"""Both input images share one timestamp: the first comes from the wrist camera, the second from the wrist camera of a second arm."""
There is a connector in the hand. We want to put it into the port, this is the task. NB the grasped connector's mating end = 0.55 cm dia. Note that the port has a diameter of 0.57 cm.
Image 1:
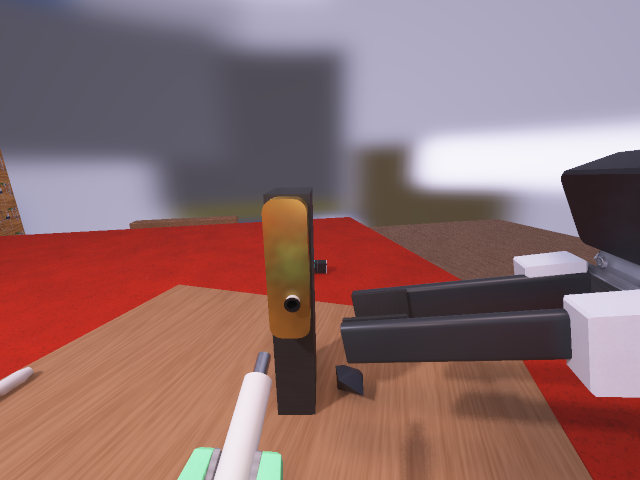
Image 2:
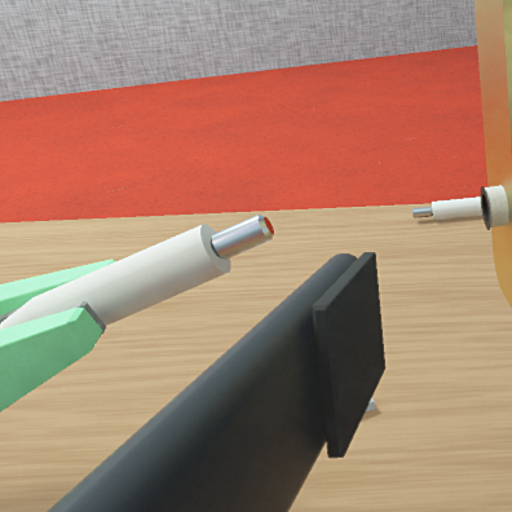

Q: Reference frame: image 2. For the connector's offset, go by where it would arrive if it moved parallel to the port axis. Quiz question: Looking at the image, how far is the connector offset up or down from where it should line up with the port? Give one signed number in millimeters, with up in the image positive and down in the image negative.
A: +2.7 mm
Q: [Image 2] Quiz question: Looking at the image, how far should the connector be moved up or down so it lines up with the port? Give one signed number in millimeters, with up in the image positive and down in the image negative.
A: -2.7 mm
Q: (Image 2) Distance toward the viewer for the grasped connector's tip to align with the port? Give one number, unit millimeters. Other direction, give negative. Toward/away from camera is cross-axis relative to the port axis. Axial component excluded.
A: +6.4
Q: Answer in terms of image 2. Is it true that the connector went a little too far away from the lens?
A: Yes
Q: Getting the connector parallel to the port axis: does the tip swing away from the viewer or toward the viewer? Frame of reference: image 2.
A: Away
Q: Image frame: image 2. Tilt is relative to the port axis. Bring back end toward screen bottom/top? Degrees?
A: Toward screen top, 16°
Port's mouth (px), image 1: (292, 305)
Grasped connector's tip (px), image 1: (264, 354)
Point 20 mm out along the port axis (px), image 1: (288, 325)
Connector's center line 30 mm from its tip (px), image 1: (243, 438)
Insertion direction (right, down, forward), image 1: [0.00, -0.26, 0.97]
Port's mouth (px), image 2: (485, 208)
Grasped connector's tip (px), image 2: (269, 225)
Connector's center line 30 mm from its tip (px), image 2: (122, 289)
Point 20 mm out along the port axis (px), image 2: (385, 222)
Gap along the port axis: 41.7 mm
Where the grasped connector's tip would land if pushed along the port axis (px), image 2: (477, 195)
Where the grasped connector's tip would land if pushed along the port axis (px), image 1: (279, 304)
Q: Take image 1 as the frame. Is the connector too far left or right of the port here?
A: left
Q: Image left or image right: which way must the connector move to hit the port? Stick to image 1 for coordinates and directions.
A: Image right
